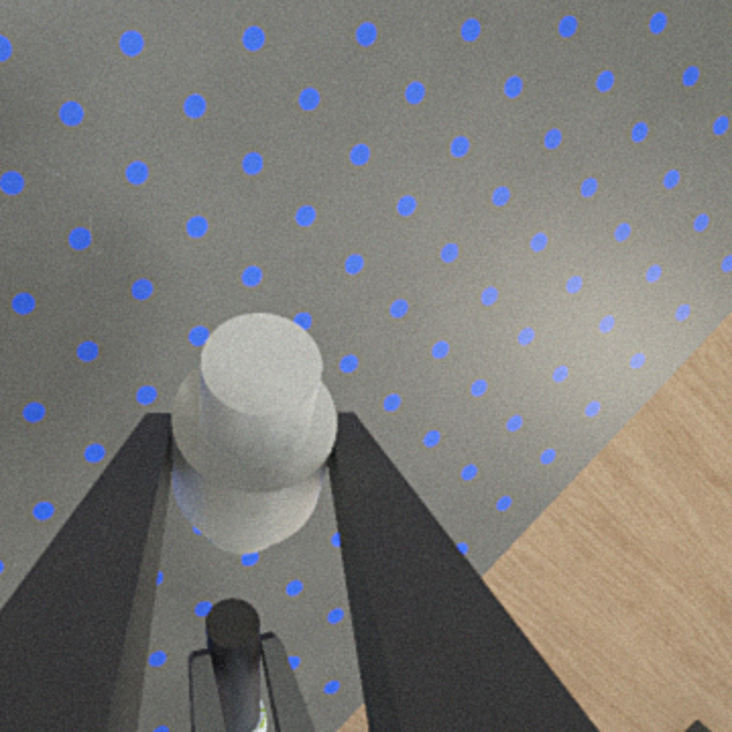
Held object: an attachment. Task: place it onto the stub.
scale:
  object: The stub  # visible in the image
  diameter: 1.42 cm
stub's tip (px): (232, 622)
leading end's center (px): (241, 513)
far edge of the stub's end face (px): (231, 598)
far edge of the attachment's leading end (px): (240, 473)
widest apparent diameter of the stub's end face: 55 px
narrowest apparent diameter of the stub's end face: 49 px
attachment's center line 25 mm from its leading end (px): (248, 460)
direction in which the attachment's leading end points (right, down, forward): [-0.04, 0.54, 0.84]
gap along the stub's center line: 55.9 mm
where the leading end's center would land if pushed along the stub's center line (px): (245, 642)
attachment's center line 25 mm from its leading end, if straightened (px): (239, 437)
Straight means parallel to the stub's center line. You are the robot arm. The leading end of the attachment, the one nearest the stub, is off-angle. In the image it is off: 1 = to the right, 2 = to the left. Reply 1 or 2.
2
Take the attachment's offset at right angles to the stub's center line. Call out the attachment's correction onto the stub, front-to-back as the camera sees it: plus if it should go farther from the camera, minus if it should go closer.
+5.6 mm
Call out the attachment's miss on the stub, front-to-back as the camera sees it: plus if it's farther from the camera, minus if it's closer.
-5.6 mm
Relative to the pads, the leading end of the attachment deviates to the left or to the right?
left
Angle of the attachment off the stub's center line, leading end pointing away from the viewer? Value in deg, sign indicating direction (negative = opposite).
12
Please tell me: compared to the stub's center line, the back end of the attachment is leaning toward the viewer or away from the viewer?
toward
